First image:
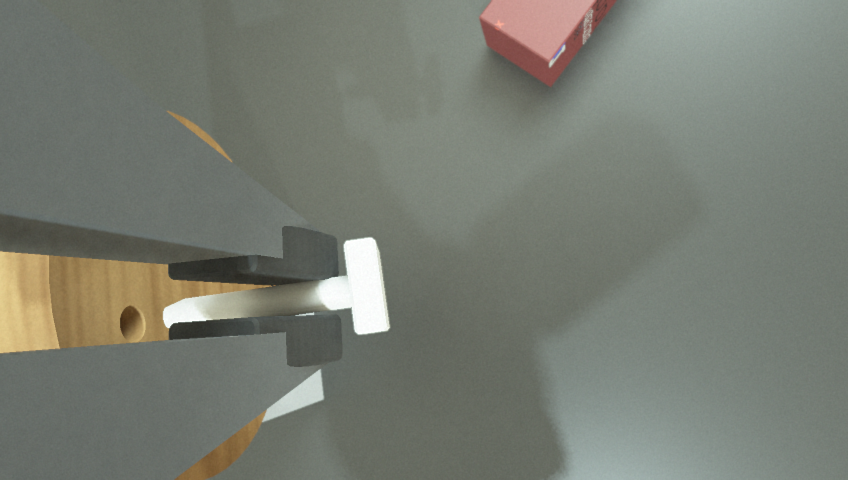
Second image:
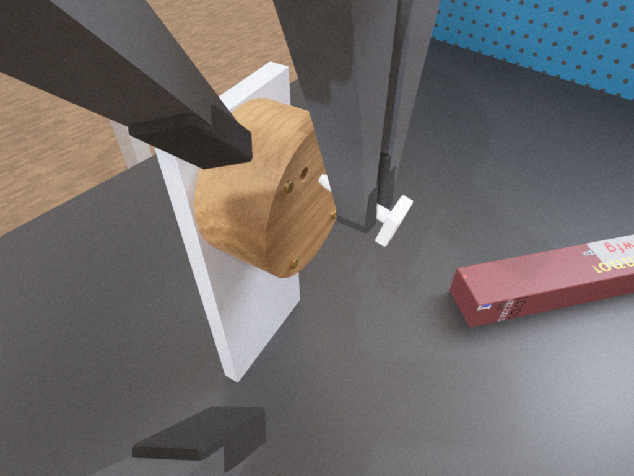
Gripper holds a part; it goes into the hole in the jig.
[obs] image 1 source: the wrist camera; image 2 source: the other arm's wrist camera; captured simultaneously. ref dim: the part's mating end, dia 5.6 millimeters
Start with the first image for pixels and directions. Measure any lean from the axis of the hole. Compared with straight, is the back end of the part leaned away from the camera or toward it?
Away from the camera
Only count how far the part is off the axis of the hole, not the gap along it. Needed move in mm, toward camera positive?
-1.4 mm
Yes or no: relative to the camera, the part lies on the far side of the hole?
No
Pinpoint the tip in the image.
(167,317)
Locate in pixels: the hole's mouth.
(133,323)
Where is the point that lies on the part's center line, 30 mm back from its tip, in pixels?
(338,292)
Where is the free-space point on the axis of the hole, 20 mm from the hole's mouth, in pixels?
(233,308)
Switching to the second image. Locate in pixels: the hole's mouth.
(304,174)
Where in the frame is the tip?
(320,178)
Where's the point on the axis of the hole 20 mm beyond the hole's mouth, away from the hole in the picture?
(345,189)
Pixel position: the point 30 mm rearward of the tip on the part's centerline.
(382,214)
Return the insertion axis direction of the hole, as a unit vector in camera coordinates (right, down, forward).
[-0.86, -0.36, 0.35]
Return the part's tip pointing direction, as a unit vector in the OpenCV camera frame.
[-0.84, -0.52, 0.16]
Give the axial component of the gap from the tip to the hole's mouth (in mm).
8.1 mm
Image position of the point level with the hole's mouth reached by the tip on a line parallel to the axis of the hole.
(304,172)
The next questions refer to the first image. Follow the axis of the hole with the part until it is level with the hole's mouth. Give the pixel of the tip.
(127,323)
